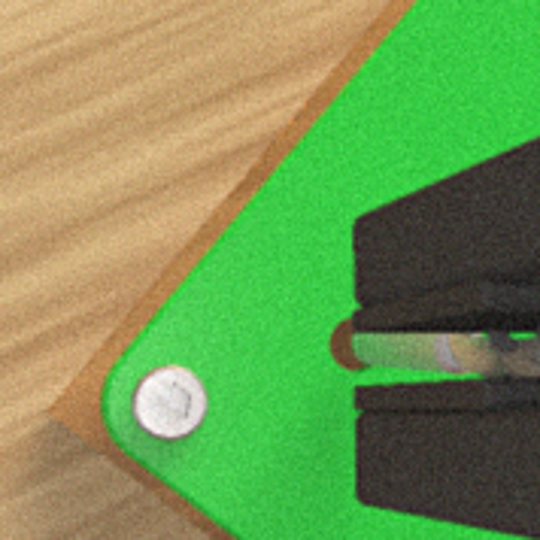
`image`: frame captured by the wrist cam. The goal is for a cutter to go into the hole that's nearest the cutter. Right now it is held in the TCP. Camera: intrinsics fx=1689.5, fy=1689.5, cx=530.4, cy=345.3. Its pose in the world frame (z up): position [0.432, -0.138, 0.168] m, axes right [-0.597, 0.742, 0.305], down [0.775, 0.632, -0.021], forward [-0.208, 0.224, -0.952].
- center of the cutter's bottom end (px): (372, 343)
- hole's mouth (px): (356, 344)
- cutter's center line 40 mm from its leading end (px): (521, 352)
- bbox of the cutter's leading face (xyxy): [350, 321, 393, 364]
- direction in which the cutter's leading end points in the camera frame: [-0.33, -0.02, 0.94]
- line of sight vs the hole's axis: 12°
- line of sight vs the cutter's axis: 14°
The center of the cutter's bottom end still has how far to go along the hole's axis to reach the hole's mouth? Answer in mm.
Unclear from nearly end-on: probably 0 to 12 mm. A side view would help.
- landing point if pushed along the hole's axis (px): (363, 344)
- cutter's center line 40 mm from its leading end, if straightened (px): (507, 328)
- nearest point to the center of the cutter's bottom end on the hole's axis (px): (365, 343)
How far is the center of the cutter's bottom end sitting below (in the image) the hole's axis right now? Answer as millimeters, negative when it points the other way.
0.0
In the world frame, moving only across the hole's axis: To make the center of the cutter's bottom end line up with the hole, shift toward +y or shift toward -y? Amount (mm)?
-y, 0.4 mm
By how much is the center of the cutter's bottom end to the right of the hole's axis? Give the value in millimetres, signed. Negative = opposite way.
0.6
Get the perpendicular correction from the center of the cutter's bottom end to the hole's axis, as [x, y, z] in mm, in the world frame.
[0.4, -0.4, 0.0]
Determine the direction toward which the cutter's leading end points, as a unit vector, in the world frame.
[-0.01, -0.04, -1.00]
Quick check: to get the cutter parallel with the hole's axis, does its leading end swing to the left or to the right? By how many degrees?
right, 1°
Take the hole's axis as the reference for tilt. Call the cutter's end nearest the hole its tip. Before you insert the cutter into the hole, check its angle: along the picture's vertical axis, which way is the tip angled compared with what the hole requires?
Up
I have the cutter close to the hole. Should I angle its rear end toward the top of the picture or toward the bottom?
Top
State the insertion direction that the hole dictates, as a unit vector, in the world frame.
[0.00, 0.00, -1.00]
